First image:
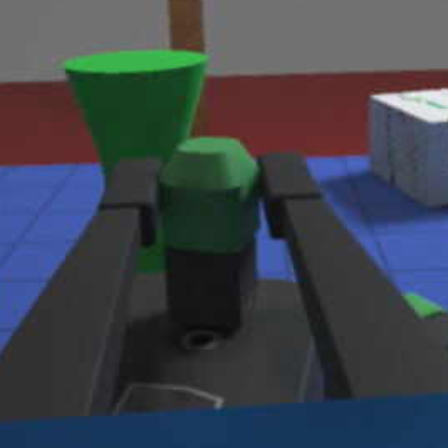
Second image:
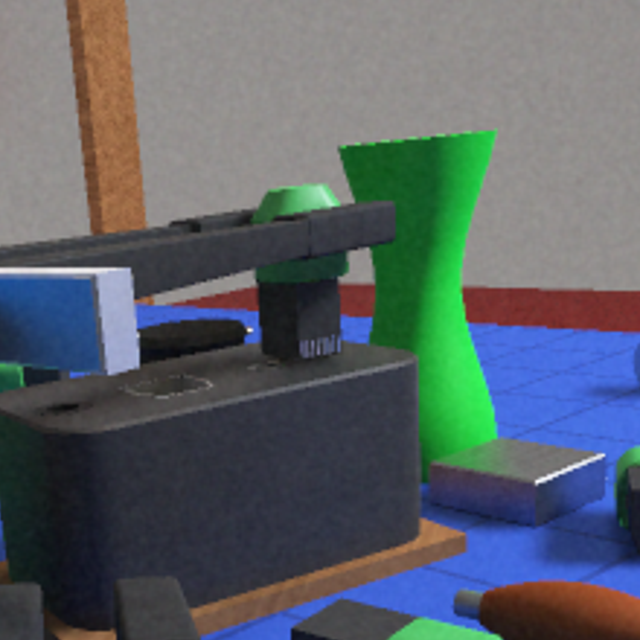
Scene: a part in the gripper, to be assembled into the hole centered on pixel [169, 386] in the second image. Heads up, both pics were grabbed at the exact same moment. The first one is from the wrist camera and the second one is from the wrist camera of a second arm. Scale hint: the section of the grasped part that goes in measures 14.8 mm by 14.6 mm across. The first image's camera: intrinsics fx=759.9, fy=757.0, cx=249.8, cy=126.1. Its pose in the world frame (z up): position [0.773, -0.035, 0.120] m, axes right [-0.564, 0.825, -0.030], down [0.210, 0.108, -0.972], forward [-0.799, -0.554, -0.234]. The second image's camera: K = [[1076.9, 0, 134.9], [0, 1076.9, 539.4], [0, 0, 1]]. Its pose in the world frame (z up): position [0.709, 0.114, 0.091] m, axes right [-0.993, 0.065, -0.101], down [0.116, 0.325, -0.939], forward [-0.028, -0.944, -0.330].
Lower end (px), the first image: [216, 309]
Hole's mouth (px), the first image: [163, 415]
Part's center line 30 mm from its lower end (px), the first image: [209, 170]
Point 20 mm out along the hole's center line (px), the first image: [156, 303]
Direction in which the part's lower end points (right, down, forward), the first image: [0.03, 0.97, 0.24]
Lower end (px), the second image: [305, 352]
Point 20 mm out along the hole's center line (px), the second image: [160, 290]
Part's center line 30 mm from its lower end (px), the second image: [297, 212]
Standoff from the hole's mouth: 1.5 mm
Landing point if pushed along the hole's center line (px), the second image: [305, 359]
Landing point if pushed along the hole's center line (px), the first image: [216, 316]

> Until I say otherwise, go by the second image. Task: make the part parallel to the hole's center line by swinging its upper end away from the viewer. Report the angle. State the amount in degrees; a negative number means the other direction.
0.2

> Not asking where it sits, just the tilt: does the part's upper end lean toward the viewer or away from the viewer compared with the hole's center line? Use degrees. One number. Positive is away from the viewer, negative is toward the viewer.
-0.2

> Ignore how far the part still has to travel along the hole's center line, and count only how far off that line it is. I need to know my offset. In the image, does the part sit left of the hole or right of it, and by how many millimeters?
Right of it, 29.7 mm

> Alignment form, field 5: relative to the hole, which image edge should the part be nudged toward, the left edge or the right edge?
Left edge

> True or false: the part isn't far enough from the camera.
False

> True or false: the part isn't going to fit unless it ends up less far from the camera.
True

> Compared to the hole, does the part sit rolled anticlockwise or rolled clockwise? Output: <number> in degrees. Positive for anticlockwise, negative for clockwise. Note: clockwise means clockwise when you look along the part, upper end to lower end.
-8.4

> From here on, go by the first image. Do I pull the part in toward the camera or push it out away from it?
Pull it in toward the camera, 32.9 mm.

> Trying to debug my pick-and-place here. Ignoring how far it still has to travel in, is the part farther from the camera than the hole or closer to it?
Farther
